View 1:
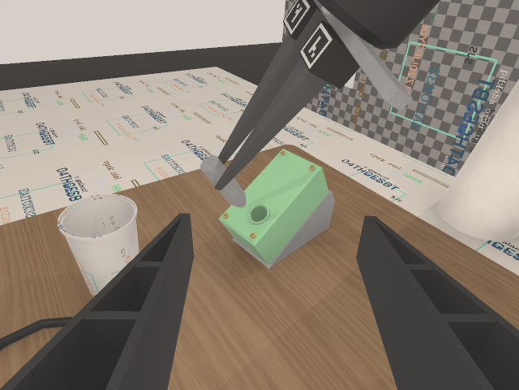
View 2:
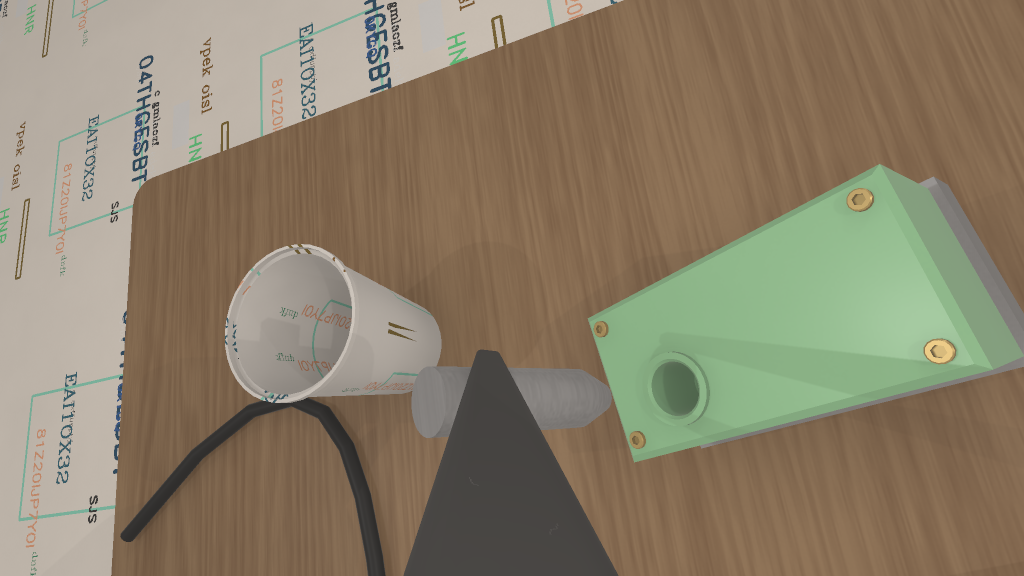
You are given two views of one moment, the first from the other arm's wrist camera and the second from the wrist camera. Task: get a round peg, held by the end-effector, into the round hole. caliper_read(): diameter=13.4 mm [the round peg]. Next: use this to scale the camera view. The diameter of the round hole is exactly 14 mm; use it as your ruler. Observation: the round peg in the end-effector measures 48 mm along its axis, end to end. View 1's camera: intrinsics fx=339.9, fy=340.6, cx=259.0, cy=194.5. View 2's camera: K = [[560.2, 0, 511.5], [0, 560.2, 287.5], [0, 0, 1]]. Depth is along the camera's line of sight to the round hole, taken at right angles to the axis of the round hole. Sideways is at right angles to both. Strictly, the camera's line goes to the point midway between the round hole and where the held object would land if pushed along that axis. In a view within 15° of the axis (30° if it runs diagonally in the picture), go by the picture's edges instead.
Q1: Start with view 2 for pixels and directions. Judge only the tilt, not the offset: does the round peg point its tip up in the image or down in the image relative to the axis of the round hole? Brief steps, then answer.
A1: Tip at [601, 397]
30 mm back along its center line: [501, 399]
If it were straight, that would be at [507, 413]
The difference has a component of 14.8 px up in the image
At about 4.91 px/mm, that's 14.8 / 4.91 = 3.0 mm
Its back end leans asin(3.0 / 30) = 6° that way, so its tip points down in the image
So: Down

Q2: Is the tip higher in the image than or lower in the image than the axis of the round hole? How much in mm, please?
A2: Higher, 1.1 mm

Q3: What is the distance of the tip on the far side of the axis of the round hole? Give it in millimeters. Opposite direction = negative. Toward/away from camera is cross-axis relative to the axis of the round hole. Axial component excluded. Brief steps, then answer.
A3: View 2: tip at [601, 397], round hole at [672, 388]
View 1: tip at [242, 203], round hole at [258, 213]
Let g be the gap along the axis, d the offset away from view 2's camera, and s the offset downward in view 2
s ≈ -1.1 mm
In view 2 it looks 16.8 mm out along the axis: 0.55 g + 0.83 d + 0.01 s = 16.8
In view 1 it looks 12.1 mm out along the axis: 0.59 g - 0.16 d - 0.79 s = 12.1
Solving: g = 20.8 mm, d = 6.5 mm
So: +6.5

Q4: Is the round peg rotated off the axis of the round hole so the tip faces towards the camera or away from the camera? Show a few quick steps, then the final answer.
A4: If it were straight, the round peg would be seen about 41° from end-on
It's seen about 43° from end-on
Its back end leans 43 - 41 = 2° away from the camera, so its tip points towards the camera
So: Towards
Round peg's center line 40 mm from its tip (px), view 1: [215, 170]
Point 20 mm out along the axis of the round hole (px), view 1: [249, 199]
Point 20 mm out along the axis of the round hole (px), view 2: [624, 397]
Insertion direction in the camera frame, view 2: [0.75, 0.02, 0.66]
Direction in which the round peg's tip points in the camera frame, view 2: [0.79, 0.10, 0.60]
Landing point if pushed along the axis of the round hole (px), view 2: [651, 388]
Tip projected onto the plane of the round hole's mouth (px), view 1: [251, 217]

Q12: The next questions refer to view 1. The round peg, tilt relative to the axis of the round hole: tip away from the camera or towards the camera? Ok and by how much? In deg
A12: Towards, 5°
